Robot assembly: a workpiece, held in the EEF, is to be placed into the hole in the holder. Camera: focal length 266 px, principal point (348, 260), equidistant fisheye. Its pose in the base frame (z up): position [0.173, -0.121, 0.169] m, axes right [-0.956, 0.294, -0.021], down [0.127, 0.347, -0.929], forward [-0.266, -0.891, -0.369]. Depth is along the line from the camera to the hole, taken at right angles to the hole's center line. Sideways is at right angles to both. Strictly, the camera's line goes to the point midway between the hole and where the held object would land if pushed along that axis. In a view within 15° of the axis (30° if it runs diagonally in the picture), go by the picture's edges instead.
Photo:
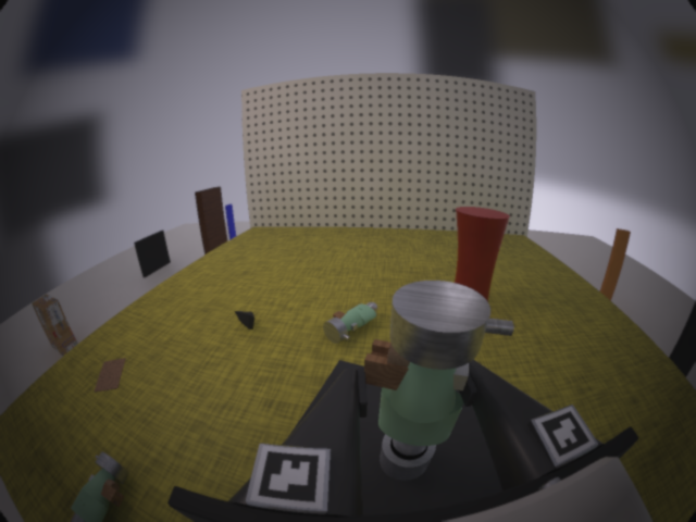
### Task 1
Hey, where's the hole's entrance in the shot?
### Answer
(409, 444)

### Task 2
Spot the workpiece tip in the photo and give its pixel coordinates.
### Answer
(409, 444)

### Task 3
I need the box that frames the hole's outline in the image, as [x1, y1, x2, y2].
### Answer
[391, 429, 427, 459]

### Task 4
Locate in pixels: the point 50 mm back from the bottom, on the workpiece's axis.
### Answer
(428, 372)

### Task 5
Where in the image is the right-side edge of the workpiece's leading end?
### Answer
(422, 446)

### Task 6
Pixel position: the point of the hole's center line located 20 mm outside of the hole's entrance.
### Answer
(415, 421)

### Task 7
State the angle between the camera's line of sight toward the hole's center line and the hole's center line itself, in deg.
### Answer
30°

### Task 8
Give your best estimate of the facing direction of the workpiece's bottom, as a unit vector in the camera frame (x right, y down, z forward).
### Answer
[0.02, 0.93, 0.37]

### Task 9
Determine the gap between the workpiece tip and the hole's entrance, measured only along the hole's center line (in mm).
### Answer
0.1 mm

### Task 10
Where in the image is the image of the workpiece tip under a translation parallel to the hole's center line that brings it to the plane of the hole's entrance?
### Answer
(409, 444)

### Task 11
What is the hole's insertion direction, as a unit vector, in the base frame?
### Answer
[0.00, 0.00, -1.00]

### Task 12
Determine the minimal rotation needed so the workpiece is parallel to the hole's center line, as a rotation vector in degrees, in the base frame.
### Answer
[0, 0, 0]
